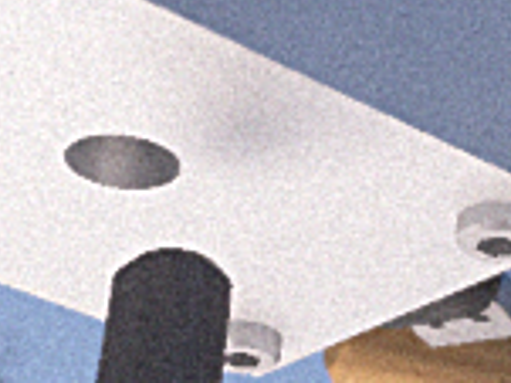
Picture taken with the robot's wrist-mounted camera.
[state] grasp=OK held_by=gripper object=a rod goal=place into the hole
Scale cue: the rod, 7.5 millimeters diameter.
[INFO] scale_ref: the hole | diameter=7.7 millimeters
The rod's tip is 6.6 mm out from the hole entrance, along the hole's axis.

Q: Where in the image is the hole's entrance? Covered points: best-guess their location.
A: (122, 162)
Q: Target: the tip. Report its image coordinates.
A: (174, 266)
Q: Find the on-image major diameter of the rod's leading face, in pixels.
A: 84
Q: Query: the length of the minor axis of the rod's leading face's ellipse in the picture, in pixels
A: 38
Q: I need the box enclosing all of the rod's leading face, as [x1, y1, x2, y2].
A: [132, 247, 216, 285]
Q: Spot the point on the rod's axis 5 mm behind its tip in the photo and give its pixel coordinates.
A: (164, 346)
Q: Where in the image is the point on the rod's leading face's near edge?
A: (178, 247)
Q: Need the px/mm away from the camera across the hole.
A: 7.1
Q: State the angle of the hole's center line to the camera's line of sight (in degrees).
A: 64
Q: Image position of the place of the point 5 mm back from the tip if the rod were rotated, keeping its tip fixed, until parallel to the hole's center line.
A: (161, 347)
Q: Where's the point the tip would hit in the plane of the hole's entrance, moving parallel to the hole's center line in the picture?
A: (191, 168)
